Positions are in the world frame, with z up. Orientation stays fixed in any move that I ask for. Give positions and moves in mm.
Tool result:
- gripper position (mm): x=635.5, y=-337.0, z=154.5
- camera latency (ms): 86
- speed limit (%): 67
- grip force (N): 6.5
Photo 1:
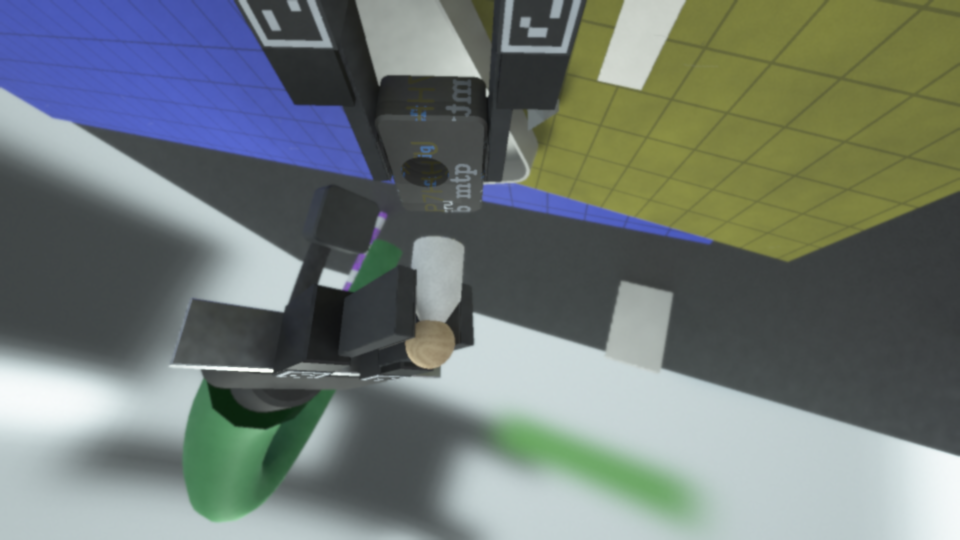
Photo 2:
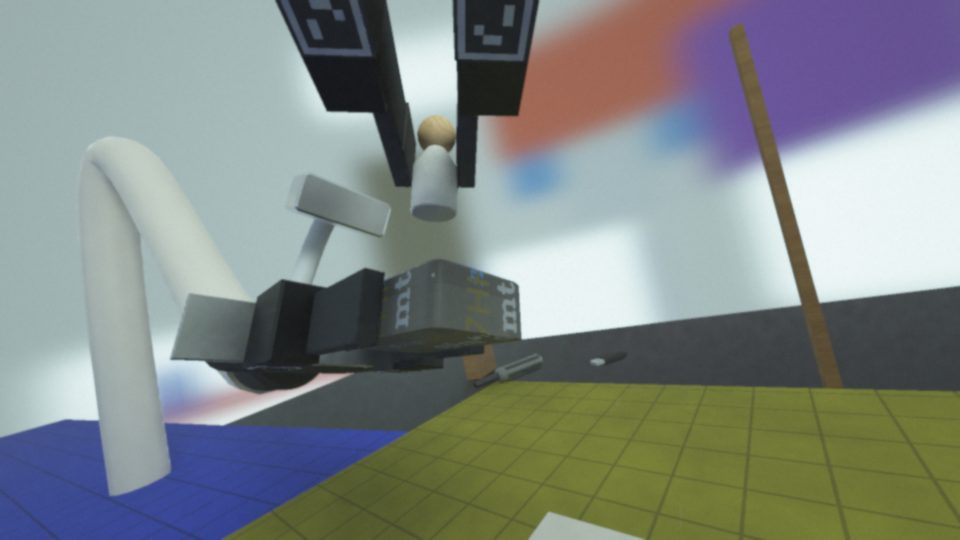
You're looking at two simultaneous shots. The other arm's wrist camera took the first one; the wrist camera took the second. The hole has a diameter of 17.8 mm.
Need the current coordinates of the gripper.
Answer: x=635.5, y=-337.0, z=154.5

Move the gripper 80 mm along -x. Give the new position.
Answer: x=555.5, y=-337.0, z=154.5
